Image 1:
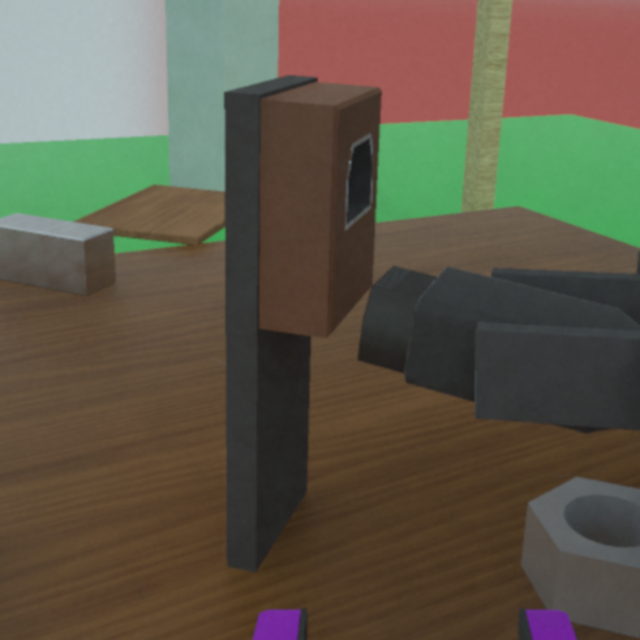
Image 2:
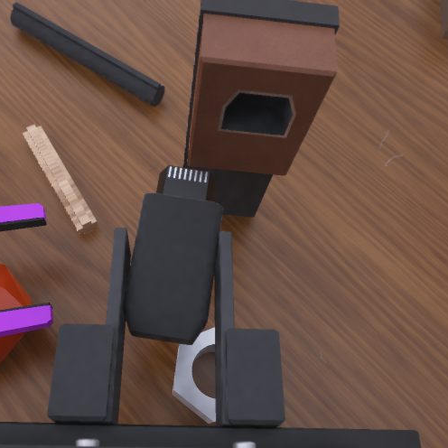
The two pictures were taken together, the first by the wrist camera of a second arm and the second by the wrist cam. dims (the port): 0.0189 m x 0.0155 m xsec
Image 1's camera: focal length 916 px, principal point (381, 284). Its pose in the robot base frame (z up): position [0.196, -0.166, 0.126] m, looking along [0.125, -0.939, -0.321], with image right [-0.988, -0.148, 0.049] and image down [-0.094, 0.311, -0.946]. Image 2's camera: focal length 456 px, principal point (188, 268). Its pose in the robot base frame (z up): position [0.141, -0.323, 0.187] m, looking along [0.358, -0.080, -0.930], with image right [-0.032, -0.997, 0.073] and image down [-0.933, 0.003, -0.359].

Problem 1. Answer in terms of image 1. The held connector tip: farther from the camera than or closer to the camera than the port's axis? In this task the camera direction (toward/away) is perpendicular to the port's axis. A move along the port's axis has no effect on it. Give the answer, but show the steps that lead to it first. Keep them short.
Image 1: tip at (377, 309), port at (360, 179)
Image 2: tip at (188, 179), port at (258, 114)
Let g be the gap along the axis, d the offset away from image 1's camera, and s the offset downward in image 1
s ≈ 26.0 mm
In image 1 it looks 5.9 mm out along the axis: 0.97 g + 0.25 d - 0.02 s = 5.9
In image 2 it looks -21.6 mm across the axis (right is positive): 0.88 d - 0.47 s = -21.6
Solving: g = 9.4 mm, d = -10.7 mm
=> closer
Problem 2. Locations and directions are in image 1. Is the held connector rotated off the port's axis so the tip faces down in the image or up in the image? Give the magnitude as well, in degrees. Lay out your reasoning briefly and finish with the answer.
Tip at (377, 309)
10 mm back along its center line: (424, 322)
If it were straight, that would be at (426, 316)
The difference has a component of 6.0 px down in the image
At about 5.09 px/mm, that's 6.0 / 5.09 = 1.2 mm
Its rear end leans asin(1.2 / 10) = 7° that way, so its tip points up in the image
=> up, 7°
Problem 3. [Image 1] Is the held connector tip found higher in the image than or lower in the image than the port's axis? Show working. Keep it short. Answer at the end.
Tip at (377, 309), port at (360, 179)
Gap along the axis ≈ 9.3 mm
Pushed straight in, it lands at (332, 303)
Its miss has a component of 126.7 px down in the image
Scale that way ≈ 4.87 px/mm
Offset = 126.7 / 4.87 = 26.0 mm
=> lower
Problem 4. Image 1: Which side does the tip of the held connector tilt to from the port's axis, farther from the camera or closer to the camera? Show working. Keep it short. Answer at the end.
If it were straight, the held connector would be seen about 77° from end-on
It's seen about 75° from end-on
Its rear end leans 77 - 75 = 2° closer to the camera, so its tip points farther from the camera
=> farther
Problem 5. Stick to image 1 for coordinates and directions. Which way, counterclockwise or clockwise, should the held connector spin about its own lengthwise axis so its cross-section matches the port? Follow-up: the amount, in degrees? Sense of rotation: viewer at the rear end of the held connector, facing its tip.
clockwise, 2°
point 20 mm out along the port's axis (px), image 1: (453, 188)
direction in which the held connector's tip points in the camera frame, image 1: [-0.94, -0.24, 0.25]
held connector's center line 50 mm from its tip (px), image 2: (162, 335)
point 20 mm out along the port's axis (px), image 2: (257, 175)
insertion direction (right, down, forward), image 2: [0.07, -0.93, 0.36]
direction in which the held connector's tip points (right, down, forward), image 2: [0.15, -0.95, 0.27]
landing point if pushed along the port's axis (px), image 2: (190, 154)
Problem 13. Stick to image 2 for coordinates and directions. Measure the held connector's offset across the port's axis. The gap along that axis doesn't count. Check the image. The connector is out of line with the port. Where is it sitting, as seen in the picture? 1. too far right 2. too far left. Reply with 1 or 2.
2
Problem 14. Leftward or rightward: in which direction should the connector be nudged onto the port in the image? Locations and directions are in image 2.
Rightward
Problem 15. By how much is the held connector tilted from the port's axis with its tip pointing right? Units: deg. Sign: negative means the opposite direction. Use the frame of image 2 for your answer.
5
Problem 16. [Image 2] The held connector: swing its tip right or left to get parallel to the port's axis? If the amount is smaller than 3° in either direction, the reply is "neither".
left
